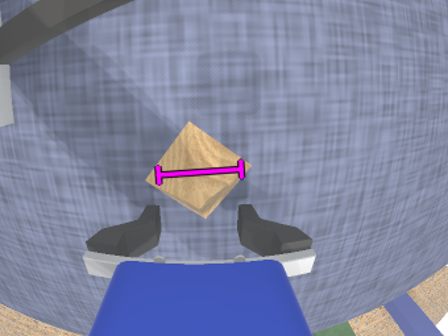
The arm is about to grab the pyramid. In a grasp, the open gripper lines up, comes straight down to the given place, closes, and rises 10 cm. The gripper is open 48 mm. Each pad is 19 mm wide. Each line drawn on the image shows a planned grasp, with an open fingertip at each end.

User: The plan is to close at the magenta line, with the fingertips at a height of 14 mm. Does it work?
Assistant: No
